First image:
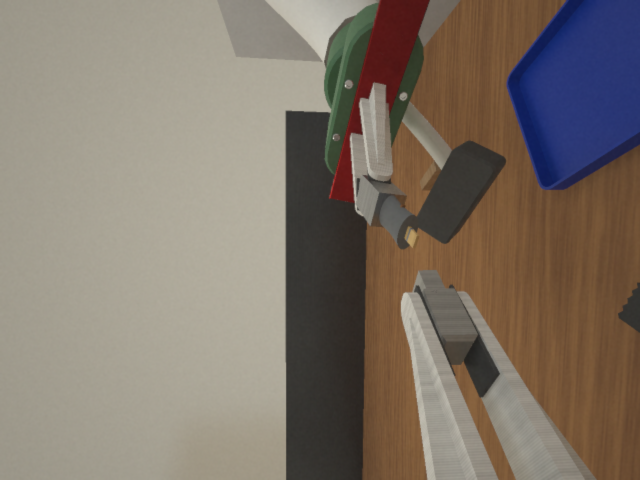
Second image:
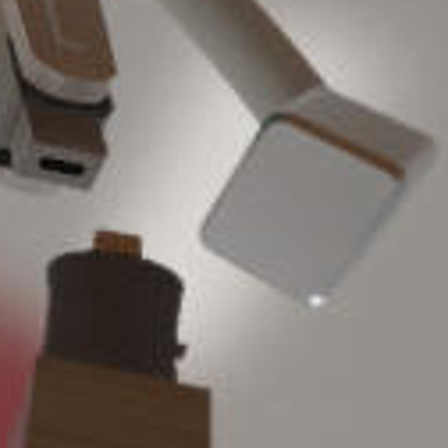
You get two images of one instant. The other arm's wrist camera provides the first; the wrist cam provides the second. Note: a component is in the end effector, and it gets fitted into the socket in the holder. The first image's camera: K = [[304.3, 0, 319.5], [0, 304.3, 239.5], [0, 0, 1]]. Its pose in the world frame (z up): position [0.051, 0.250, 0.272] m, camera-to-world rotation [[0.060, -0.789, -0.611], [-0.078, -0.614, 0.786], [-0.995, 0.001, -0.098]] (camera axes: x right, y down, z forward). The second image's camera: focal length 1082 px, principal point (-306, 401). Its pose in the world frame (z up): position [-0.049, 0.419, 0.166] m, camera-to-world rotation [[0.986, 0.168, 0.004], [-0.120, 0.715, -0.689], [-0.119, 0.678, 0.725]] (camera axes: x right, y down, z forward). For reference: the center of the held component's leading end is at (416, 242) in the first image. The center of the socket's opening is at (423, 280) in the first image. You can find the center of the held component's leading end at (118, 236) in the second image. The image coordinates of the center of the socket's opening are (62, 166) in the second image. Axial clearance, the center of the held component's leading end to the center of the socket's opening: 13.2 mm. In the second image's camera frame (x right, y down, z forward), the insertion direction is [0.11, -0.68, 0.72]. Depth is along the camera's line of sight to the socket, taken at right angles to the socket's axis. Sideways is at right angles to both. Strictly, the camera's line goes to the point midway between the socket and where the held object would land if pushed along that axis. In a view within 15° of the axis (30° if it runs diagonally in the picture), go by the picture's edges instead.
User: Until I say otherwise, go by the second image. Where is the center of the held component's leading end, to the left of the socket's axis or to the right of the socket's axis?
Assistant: Right
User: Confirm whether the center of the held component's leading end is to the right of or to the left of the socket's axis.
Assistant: Right
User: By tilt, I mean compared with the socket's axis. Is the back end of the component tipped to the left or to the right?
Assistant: left
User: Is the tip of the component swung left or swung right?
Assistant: It's swung right.
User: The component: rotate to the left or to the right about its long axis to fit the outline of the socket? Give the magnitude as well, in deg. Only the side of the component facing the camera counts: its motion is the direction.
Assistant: Right, 9 deg
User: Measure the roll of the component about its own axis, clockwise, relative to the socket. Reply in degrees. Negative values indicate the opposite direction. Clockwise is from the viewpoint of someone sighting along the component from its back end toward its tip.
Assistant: -9
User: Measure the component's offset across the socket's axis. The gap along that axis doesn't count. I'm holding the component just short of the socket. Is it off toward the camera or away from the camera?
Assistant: It's off away from the camera.
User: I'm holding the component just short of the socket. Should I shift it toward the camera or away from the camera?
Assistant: I should shift it toward the camera.
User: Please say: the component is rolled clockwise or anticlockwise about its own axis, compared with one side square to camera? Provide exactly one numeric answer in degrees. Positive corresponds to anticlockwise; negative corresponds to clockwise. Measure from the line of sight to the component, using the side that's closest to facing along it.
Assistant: -12
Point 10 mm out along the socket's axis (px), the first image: (414, 257)
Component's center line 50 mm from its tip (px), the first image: (370, 191)
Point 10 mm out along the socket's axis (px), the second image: (74, 215)
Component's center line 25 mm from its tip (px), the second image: (104, 407)
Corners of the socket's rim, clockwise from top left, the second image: (42, 156), (86, 166), (81, 177), (37, 167)
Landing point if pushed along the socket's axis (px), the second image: (98, 169)
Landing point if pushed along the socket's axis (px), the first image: (428, 270)
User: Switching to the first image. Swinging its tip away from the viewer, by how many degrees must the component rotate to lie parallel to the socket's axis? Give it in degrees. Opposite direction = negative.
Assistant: 5
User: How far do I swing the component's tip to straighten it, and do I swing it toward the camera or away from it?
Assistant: 5°, away from the camera
